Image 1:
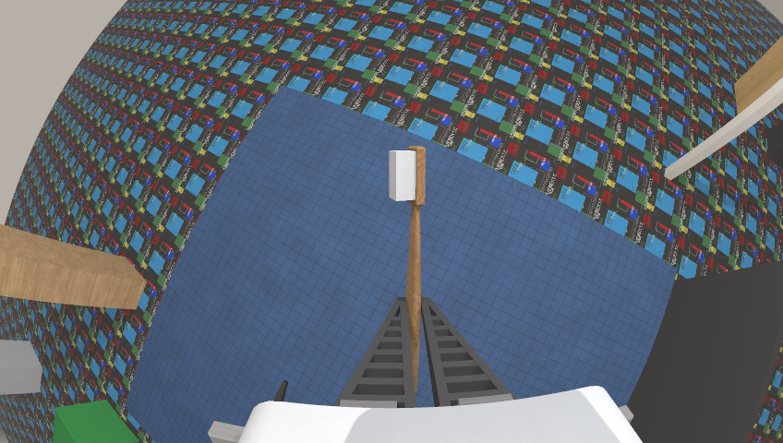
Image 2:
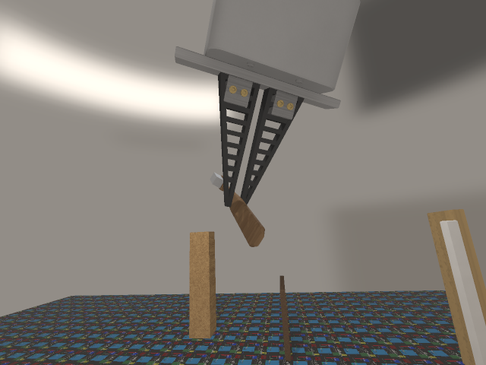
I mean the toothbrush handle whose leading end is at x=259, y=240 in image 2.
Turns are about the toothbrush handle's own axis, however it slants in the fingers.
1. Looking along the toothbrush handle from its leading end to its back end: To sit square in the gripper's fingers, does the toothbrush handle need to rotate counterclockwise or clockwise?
Counterclockwise
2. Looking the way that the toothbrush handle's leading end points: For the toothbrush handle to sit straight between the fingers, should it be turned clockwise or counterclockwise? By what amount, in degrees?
Clockwise, 19 degrees
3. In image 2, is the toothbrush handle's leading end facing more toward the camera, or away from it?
Toward
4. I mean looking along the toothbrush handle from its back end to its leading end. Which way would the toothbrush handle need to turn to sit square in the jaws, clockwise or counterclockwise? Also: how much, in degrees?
Clockwise, 19 degrees
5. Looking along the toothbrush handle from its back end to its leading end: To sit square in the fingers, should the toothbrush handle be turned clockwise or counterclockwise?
Clockwise
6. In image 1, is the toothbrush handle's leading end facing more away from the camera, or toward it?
Away
